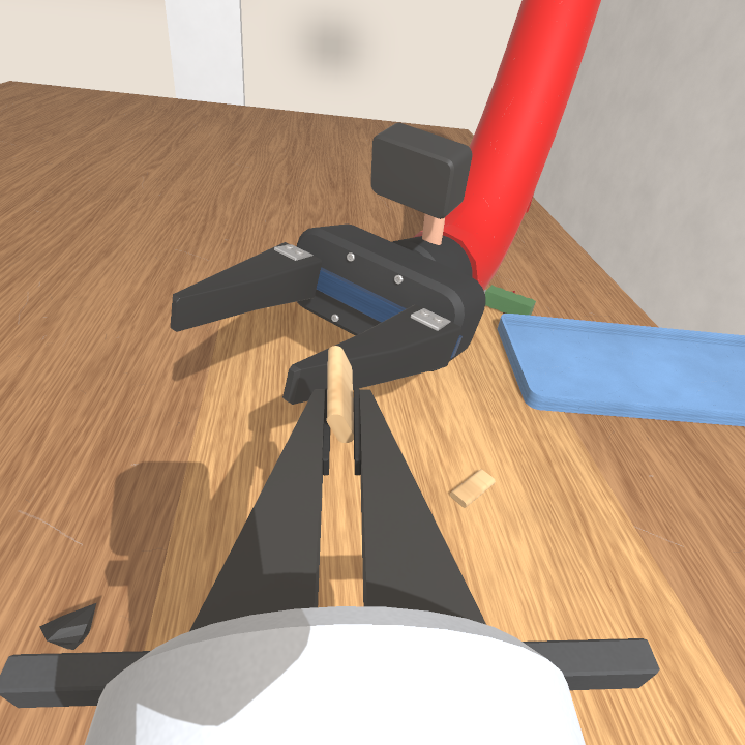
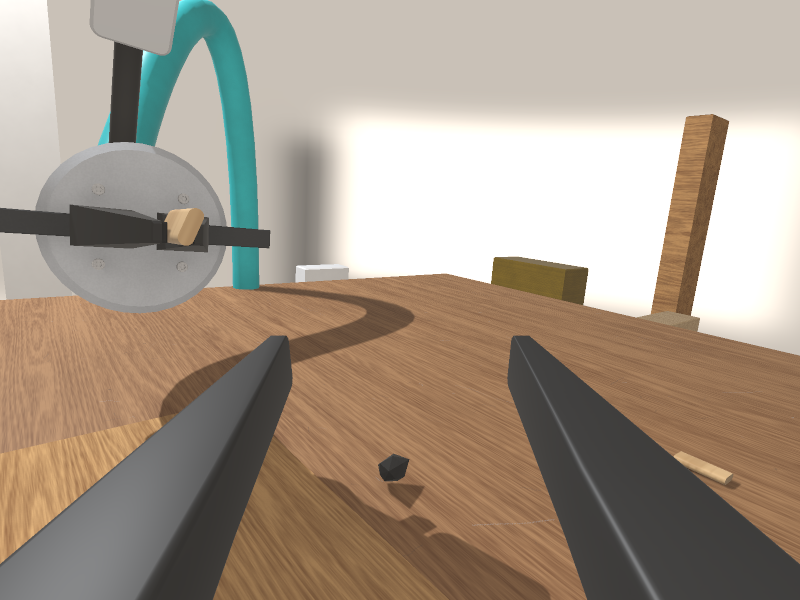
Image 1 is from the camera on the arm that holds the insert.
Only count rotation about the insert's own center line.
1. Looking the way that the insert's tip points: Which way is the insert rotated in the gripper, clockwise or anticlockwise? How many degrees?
21.8° anticlockwise
